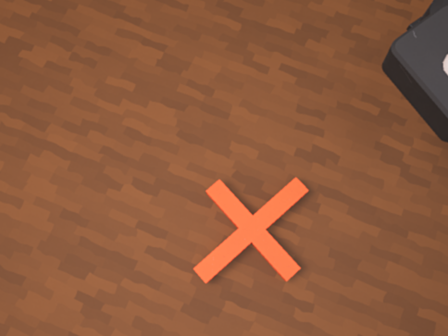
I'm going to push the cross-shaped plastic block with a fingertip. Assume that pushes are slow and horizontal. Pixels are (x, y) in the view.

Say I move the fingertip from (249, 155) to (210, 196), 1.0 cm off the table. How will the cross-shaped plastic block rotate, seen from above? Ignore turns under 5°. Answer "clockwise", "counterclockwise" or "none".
counterclockwise
